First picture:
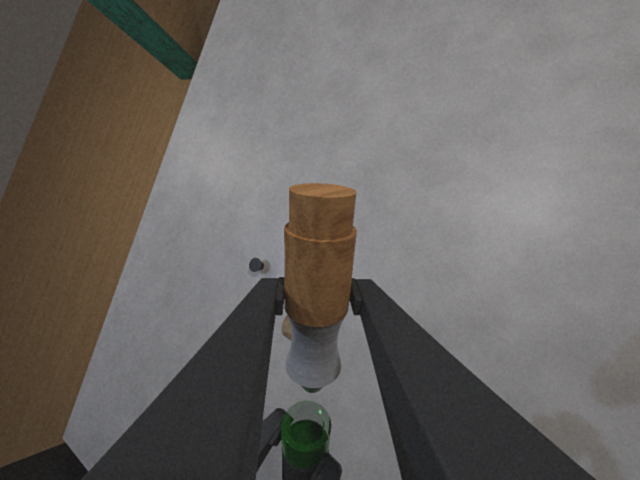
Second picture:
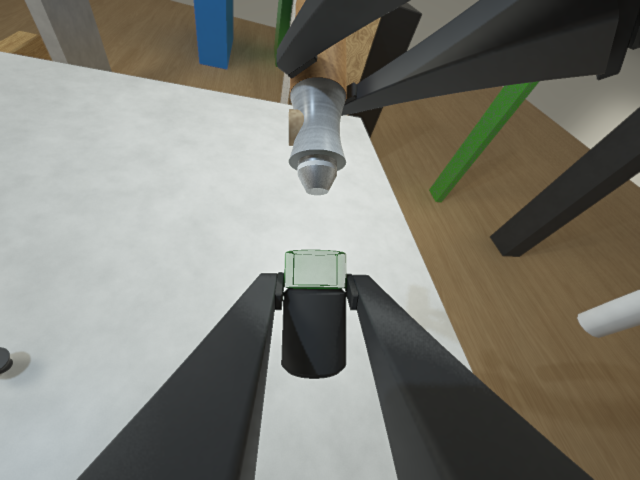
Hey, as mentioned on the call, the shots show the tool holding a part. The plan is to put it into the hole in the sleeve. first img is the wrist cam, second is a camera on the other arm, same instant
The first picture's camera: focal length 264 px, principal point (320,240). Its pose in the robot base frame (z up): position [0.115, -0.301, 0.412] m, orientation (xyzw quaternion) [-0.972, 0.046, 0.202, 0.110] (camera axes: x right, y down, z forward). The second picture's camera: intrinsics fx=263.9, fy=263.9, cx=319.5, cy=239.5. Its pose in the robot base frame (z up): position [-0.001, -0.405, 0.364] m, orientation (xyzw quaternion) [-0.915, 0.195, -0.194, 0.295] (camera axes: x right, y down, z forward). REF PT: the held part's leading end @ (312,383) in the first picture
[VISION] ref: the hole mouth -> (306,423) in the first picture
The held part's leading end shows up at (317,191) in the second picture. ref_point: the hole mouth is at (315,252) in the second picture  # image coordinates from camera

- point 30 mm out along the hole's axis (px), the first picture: (308,380)
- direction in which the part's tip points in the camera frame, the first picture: [-0.05, 0.92, 0.38]
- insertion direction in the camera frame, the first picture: [-0.05, 0.92, 0.39]
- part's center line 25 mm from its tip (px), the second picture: (317,137)
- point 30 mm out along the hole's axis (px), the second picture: (316,181)
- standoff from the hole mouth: 26.3 mm
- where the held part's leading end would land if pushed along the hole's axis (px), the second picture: (316,253)
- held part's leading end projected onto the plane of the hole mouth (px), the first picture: (310,420)

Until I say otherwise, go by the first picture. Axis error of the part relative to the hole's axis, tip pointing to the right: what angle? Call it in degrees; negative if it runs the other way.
0

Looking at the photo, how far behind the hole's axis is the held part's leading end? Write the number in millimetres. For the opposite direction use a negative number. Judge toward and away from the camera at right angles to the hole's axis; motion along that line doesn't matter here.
+1.5

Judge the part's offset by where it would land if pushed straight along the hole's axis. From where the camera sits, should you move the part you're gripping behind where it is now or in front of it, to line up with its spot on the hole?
In front

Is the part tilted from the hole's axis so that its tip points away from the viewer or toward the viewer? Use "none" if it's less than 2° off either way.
none
